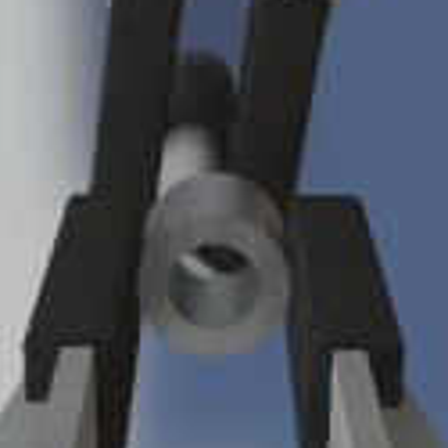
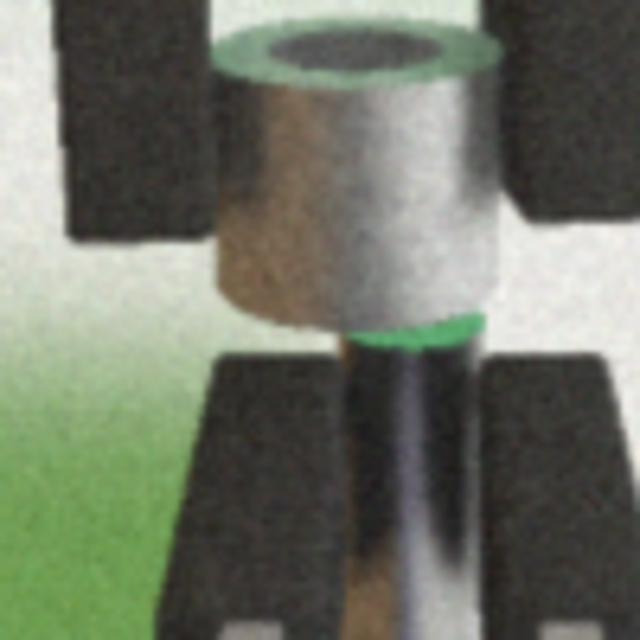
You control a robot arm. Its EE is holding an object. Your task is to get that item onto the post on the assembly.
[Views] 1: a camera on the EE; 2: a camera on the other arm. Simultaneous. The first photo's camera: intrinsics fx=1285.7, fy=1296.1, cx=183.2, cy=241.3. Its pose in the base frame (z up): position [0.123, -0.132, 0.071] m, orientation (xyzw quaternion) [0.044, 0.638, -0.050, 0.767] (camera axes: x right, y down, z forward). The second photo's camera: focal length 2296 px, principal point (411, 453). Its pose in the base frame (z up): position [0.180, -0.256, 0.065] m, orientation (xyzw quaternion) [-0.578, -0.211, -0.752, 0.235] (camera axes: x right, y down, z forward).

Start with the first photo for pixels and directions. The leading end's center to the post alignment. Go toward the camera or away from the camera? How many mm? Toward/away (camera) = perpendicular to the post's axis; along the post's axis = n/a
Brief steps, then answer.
The first photo: leading end at (214, 239), post at (178, 289)
The second photo: leading end at (357, 284), post at (411, 320)
Let g be the gap along the axis, d the offset away from the first photo's camera, and s the offset to the right in the first photo
s ≈ 4.6 mm
In the first photo it looks -7.2 mm out along the axis: 0.42 g + 0.91 d - 0.03 s = -7.2
In the second photo it looks 2.5 mm out along the axis: 0.94 g + 0.34 d - 0.03 s = 2.5
Solving: g = 6.7 mm, d = -10.9 mm
Final answer: 10.9 mm away

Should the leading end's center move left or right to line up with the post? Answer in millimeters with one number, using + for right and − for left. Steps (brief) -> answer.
Leading end at (214, 239), post at (178, 289)
Gap along the axis ≈ 6.7 mm
Pushed straight on, it lands at (214, 220)
Its miss has a component of 32.0 px right
Scale that way ≈ 7.01 px/mm
Offset = 32.0 / 7.01 = 4.6 mm
Final answer: -4.6

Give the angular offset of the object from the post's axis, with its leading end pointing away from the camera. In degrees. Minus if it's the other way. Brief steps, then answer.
If it were straight, the object would be seen about 23° from end-on
It's seen about 22° from end-on
Its tail end leans 23 - 22 = 1° toward the camera, so its leading end points away from the camera
Final answer: 1
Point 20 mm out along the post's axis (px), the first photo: (173, 354)
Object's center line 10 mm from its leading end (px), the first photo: (213, 268)
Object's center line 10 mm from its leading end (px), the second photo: (355, 140)
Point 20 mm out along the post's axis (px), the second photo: (411, 50)
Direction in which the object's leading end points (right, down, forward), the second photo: [0.00, 0.91, 0.41]
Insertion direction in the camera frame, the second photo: [0.00, 0.92, 0.39]
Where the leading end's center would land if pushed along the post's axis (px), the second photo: (358, 376)

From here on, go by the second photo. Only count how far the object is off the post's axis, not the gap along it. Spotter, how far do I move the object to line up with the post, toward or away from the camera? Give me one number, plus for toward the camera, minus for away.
-11.2 mm

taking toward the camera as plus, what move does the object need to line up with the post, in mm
-11.2 mm
